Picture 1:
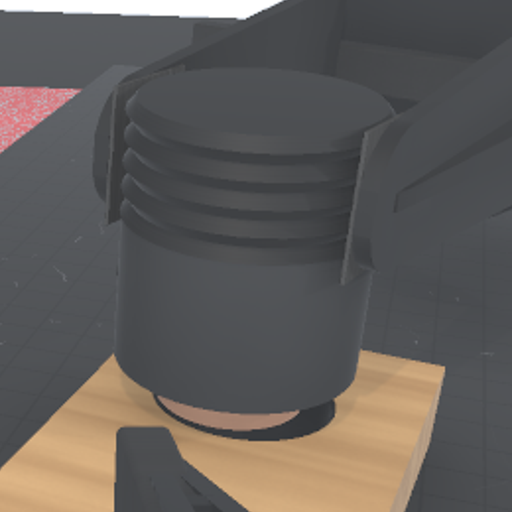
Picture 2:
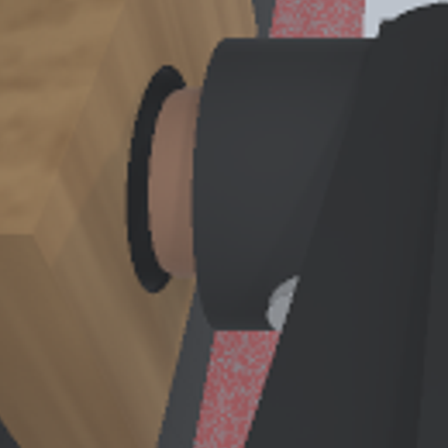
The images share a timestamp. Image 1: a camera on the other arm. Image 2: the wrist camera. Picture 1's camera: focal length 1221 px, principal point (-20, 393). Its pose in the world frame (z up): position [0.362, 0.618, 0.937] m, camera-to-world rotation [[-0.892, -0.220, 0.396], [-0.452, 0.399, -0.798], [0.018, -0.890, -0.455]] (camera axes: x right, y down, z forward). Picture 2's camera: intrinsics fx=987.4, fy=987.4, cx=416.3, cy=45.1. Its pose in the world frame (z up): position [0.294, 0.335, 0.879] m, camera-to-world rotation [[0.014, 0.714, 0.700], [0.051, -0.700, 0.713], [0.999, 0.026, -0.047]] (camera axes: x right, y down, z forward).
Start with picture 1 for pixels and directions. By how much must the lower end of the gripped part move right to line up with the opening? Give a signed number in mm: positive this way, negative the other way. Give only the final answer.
2.5

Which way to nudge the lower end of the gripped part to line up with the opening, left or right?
right

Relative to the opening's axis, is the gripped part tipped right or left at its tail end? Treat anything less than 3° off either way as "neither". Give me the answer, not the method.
neither

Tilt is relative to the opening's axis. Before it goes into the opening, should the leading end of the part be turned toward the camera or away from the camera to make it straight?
toward

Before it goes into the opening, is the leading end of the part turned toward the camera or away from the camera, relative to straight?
away
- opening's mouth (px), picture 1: (242, 396)
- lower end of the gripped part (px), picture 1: (229, 393)
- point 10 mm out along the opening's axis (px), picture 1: (249, 346)
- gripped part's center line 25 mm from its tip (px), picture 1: (243, 264)
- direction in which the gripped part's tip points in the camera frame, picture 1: [0.00, 0.87, 0.49]
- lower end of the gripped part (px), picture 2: (173, 181)
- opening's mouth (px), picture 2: (164, 177)
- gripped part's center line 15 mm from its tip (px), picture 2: (275, 181)
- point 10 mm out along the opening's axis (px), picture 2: (233, 179)
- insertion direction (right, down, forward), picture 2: [-1.00, -0.03, 0.05]
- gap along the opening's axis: 0.7 mm
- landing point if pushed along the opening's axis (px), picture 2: (169, 181)
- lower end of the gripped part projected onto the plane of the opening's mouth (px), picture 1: (228, 396)
